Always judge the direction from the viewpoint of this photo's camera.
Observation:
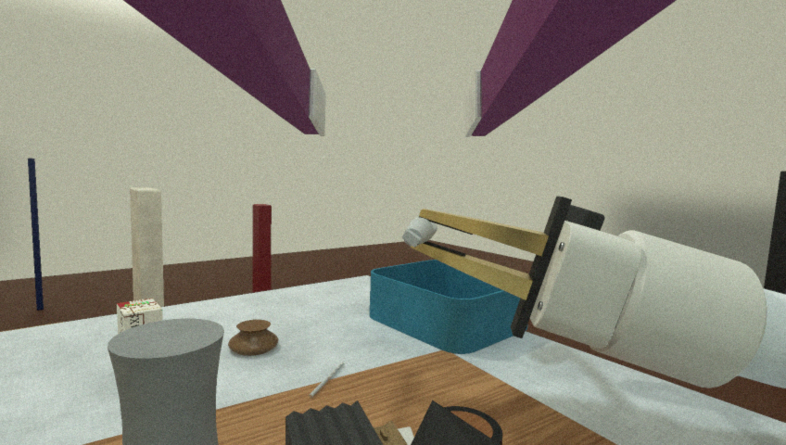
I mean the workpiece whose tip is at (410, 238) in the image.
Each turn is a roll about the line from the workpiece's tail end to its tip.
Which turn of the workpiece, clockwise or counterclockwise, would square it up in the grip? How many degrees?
18° counterclockwise
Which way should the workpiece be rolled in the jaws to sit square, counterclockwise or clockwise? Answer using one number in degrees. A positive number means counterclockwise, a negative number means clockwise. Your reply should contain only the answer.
18
